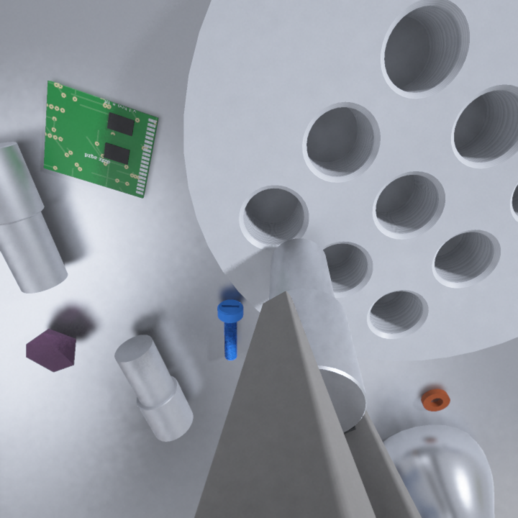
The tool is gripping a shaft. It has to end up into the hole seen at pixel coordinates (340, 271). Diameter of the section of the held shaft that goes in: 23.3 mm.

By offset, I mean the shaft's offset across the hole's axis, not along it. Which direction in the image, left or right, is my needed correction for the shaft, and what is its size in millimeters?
Right, 16.1 mm
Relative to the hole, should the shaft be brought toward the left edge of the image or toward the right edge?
It should be brought toward the right edge.
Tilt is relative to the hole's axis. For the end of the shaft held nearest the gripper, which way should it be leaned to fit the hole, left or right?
right
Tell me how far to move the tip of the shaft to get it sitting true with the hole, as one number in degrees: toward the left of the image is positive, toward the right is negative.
3.4°
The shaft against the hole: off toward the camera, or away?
toward the camera
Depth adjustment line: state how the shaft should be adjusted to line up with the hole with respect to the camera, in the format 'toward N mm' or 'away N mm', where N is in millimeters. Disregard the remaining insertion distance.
away 13.4 mm
